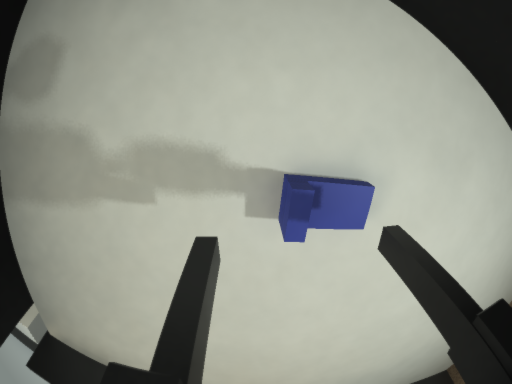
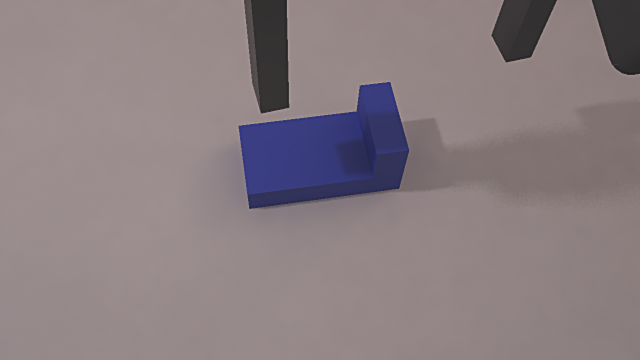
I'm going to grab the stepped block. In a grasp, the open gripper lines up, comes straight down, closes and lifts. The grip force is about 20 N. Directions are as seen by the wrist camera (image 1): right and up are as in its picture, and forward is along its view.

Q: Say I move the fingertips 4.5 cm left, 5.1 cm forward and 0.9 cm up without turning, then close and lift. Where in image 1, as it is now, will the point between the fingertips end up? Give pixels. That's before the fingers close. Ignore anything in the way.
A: (233, 218)

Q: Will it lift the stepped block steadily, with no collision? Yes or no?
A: No

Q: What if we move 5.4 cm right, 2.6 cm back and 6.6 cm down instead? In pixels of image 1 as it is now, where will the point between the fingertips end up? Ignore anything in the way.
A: (390, 349)

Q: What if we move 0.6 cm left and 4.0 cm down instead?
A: (293, 307)

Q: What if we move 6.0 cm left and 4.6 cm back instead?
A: (169, 272)

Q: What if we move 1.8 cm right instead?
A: (335, 243)

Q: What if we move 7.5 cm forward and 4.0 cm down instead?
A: (286, 268)

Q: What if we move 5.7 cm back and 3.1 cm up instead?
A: (349, 186)
